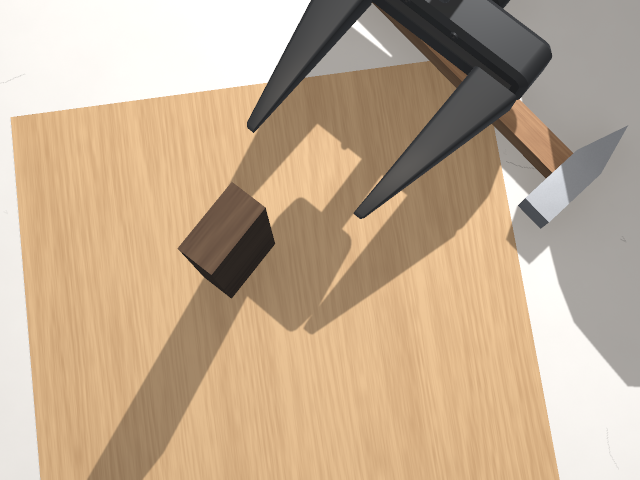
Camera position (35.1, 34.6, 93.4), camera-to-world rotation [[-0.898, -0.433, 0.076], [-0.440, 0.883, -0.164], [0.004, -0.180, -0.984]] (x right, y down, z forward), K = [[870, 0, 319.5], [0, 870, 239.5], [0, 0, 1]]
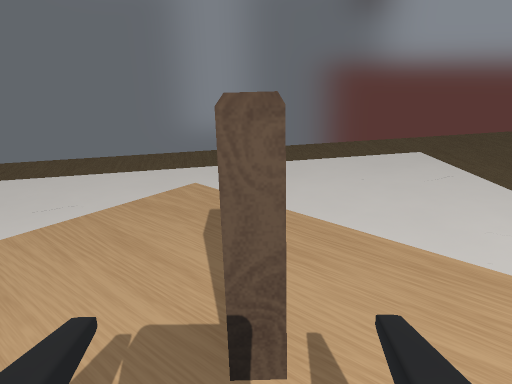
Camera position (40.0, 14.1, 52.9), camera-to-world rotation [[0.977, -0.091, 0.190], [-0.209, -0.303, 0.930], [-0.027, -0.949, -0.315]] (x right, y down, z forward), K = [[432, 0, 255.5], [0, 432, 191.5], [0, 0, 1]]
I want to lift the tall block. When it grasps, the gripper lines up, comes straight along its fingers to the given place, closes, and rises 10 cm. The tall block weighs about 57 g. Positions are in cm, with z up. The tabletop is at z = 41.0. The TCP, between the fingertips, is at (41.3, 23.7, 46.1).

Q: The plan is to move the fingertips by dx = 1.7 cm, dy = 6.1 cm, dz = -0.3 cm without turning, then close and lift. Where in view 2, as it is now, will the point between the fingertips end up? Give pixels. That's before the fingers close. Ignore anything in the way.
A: (251, 232)

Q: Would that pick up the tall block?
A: Yes
